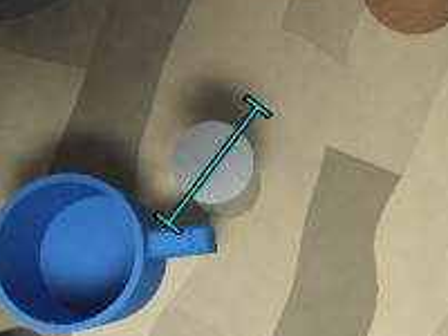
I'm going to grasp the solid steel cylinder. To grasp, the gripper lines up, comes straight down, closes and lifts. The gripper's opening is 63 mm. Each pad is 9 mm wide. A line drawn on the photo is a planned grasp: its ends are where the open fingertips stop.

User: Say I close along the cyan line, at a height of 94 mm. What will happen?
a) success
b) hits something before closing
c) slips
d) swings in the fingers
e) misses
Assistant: a
